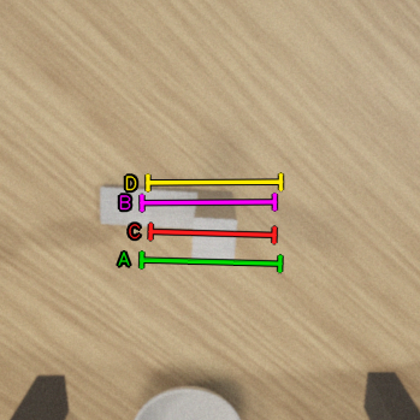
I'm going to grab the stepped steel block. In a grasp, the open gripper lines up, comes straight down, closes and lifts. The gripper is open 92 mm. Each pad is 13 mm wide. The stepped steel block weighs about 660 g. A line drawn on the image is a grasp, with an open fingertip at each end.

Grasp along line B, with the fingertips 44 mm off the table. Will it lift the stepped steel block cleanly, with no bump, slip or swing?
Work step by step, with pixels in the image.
Open fingertips: (141, 203) and (274, 202)
Way in: clear.
The fingers overlap it by 28 mm from their tips.
Width at the pads: 26 mm
Once gripped, the pads press on it head-on.
Weight: about 660 g
Center of mass: (192, 217), 21 mm horizontally from the middle of where it's gripped
The pads can hold that.
Answer: Yes
